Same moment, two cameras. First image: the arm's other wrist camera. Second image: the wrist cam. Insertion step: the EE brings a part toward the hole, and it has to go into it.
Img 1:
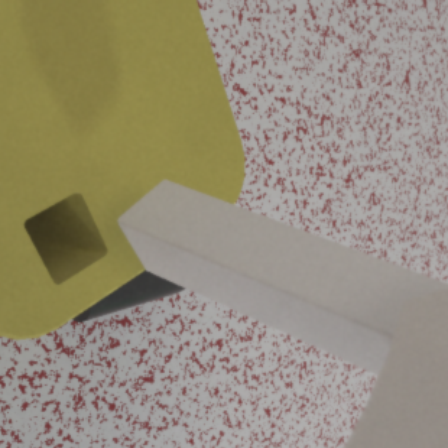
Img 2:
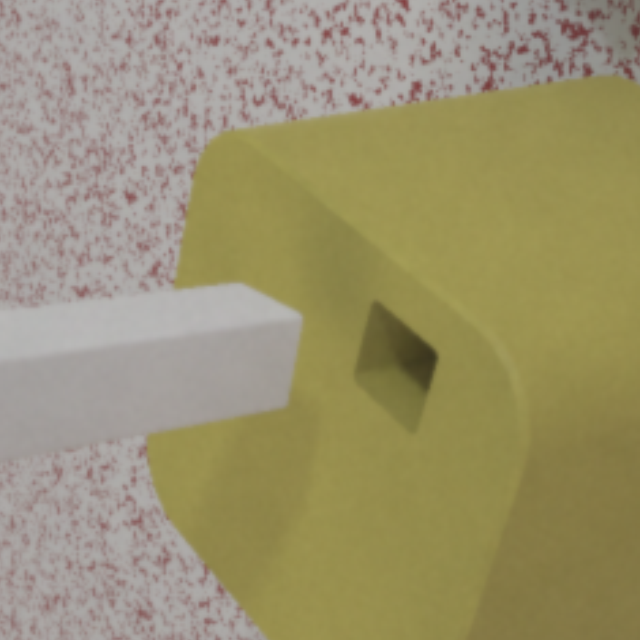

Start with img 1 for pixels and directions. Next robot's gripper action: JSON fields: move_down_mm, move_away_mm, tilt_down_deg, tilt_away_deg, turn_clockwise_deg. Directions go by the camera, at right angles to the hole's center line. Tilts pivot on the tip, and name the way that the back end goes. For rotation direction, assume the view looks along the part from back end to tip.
{"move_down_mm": 4.5, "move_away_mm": -7.0, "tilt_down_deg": -9, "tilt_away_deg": -2, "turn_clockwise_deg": 11}

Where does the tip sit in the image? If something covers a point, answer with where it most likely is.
(153, 224)

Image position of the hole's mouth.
(67, 238)

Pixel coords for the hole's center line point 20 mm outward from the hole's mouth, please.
(149, 254)

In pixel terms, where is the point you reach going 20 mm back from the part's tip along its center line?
(241, 261)

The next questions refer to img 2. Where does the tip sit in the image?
(265, 343)

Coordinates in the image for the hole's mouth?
(394, 367)

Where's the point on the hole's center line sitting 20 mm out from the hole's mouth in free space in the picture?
(244, 406)

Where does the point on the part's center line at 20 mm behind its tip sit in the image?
(120, 366)

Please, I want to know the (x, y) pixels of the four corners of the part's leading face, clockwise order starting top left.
(244, 289), (302, 318), (287, 399), (231, 367)

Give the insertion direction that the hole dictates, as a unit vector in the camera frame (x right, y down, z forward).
[0.84, -0.15, 0.52]

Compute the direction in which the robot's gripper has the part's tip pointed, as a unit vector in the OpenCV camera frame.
[0.77, -0.06, 0.63]

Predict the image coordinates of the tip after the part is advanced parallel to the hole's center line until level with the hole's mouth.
(349, 323)

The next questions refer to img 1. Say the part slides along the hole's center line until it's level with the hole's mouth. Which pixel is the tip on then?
(108, 217)

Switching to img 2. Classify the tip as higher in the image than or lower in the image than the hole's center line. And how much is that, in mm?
5.9 mm higher
